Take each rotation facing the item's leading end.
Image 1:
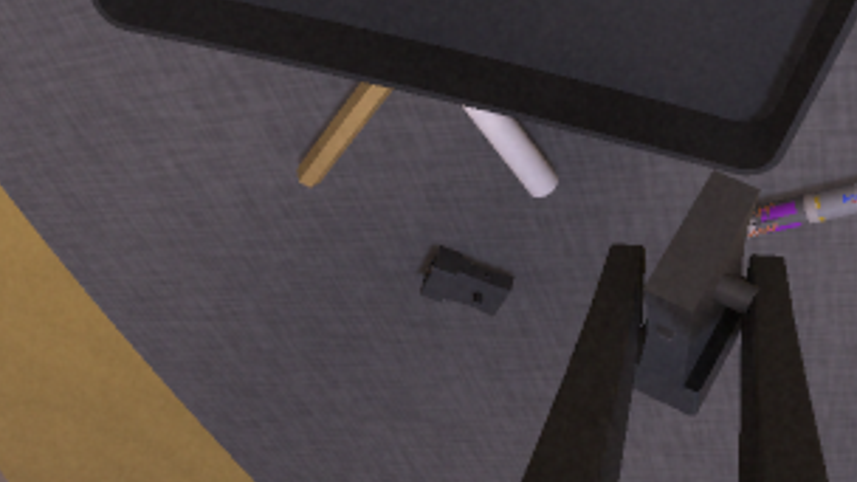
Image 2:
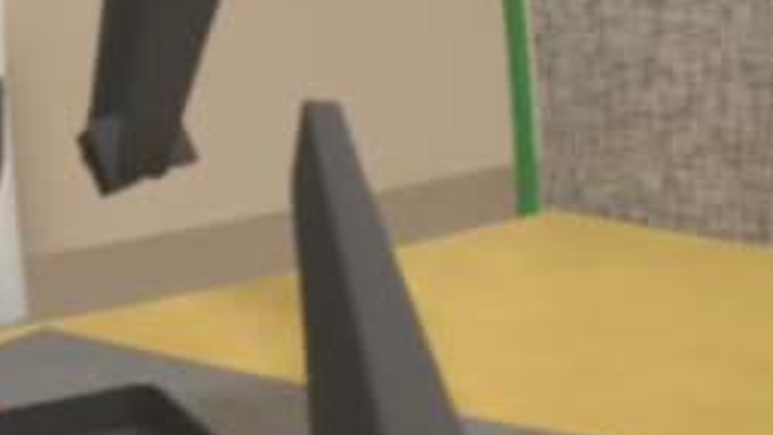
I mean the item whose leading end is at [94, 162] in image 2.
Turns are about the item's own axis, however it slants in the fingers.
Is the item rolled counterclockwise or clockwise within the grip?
Counterclockwise
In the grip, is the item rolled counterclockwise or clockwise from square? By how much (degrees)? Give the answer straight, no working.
22.0° counterclockwise
